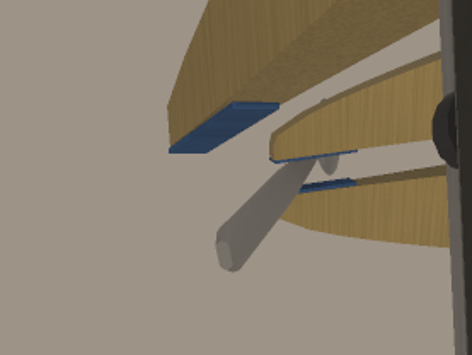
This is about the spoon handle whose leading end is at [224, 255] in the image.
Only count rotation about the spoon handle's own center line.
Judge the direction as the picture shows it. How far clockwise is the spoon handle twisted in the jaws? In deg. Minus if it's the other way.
-8.0
